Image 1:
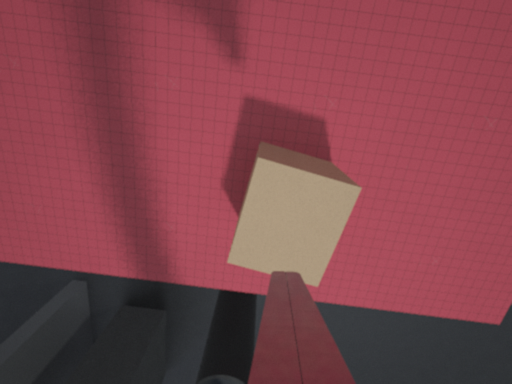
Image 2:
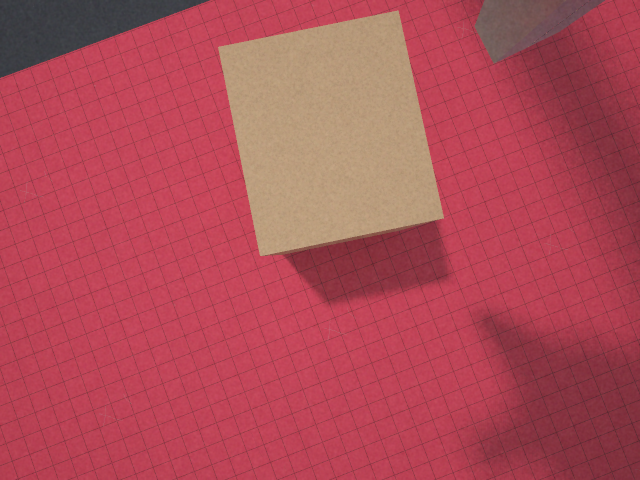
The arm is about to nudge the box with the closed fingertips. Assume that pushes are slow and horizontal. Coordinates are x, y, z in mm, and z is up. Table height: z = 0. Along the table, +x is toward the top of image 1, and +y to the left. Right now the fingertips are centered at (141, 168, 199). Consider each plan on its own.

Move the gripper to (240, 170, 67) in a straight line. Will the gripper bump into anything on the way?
No.

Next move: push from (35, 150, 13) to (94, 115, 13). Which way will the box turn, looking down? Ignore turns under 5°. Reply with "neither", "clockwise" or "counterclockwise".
counterclockwise

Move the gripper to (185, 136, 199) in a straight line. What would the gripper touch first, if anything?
Nothing
